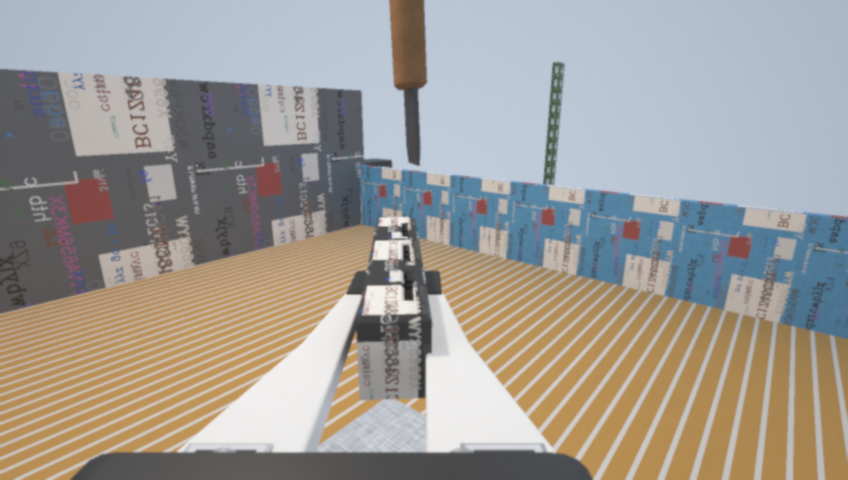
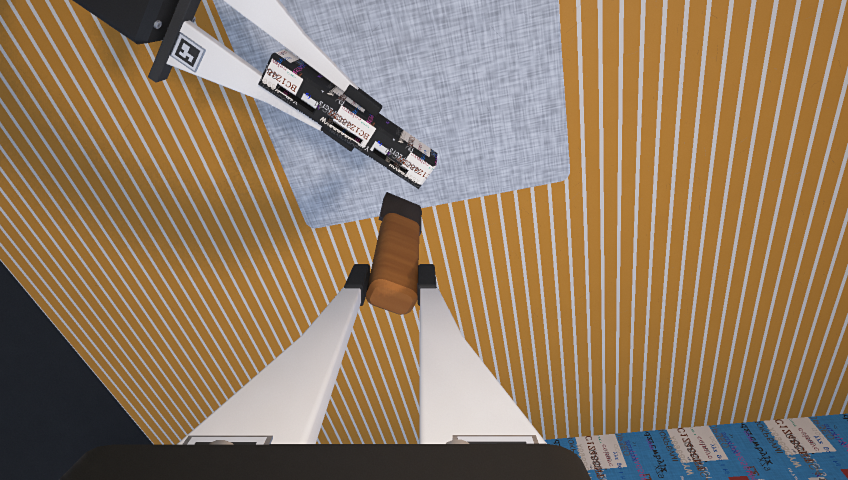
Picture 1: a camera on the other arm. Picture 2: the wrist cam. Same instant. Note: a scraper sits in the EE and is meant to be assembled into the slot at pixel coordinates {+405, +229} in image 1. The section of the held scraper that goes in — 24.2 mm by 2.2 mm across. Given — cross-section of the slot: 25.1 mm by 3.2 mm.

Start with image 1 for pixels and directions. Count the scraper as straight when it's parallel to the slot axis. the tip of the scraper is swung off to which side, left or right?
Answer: right

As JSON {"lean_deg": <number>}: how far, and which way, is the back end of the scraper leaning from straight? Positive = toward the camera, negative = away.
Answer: {"lean_deg": -2}

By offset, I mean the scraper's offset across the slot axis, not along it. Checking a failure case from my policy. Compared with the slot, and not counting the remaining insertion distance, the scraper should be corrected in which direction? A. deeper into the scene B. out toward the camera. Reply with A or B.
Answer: B

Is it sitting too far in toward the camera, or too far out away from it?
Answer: Too far out away from it

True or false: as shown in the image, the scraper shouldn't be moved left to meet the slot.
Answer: False

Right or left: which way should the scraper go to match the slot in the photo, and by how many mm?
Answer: Left, 4.6 mm
